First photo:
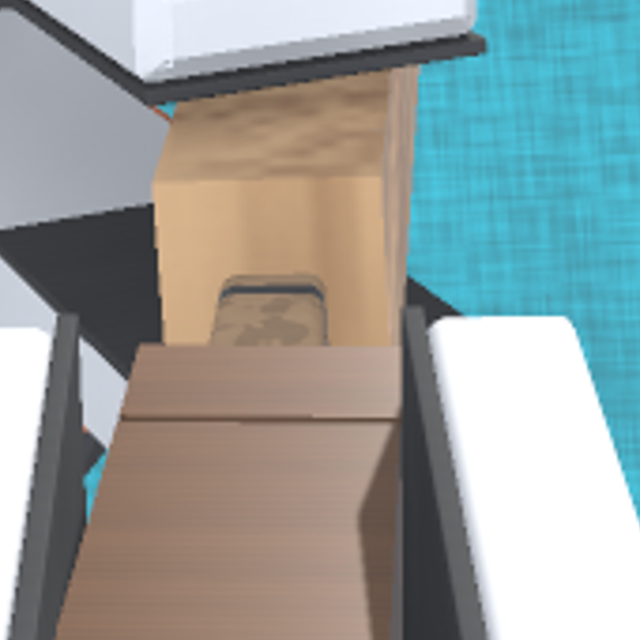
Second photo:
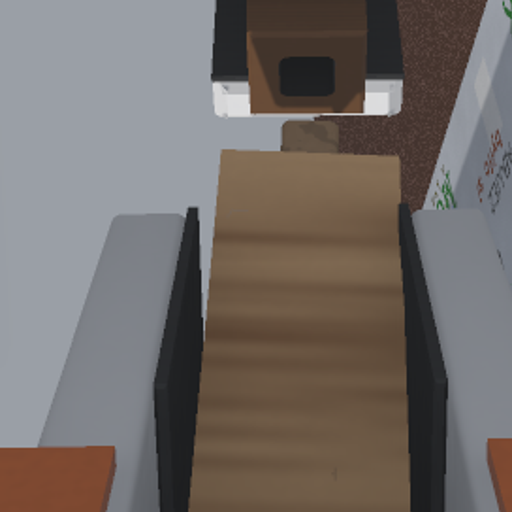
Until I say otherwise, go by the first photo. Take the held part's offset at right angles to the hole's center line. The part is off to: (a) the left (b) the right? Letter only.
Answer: a
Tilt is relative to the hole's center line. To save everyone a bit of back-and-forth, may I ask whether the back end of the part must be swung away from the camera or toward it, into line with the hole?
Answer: Away
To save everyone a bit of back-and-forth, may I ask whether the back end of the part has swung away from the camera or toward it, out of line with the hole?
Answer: Toward
